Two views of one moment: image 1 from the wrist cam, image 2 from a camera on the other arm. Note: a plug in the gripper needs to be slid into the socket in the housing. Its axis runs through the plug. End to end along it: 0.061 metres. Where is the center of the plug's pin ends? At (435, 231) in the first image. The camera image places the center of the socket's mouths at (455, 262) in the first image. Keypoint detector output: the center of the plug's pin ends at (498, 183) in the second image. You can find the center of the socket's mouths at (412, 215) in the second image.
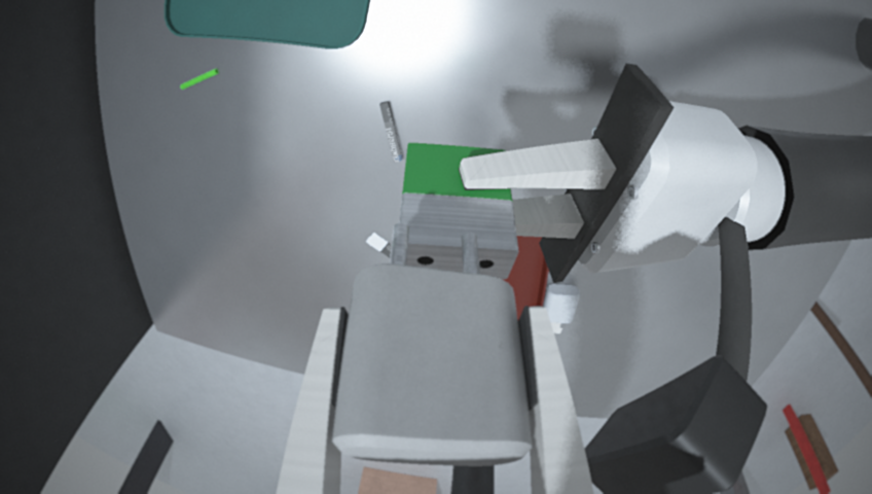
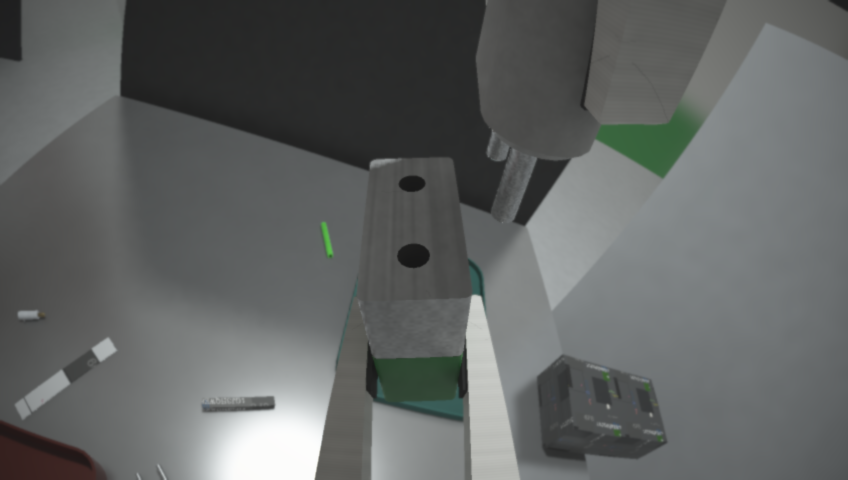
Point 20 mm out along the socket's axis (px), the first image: (455, 321)
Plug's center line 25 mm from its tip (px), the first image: (435, 307)
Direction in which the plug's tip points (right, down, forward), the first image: [0.00, -0.74, 0.67]
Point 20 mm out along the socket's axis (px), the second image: (408, 118)
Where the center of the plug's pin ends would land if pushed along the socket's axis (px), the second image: (498, 187)
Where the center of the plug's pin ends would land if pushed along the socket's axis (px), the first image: (435, 228)

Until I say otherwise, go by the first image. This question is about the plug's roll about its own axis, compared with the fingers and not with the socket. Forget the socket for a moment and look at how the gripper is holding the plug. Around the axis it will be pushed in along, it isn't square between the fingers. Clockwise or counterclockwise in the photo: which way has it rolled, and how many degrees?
clockwise, 12 degrees

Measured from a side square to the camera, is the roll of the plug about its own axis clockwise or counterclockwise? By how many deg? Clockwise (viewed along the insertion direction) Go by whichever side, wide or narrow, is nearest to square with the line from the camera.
10° clockwise

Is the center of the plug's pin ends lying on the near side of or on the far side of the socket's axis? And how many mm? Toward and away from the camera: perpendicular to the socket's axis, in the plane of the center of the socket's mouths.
18 mm to the near side

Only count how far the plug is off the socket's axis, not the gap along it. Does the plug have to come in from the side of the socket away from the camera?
No

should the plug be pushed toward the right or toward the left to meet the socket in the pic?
toward the right

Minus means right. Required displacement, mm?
-6 mm

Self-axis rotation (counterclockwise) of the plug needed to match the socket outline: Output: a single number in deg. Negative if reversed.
7

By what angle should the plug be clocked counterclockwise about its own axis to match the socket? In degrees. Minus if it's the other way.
7

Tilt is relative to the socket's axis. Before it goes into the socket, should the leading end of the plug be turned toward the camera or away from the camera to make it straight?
toward

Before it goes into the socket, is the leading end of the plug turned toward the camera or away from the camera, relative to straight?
away

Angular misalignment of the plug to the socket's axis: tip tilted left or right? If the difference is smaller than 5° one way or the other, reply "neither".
neither

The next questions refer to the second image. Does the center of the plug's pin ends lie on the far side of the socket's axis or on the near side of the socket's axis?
Far side
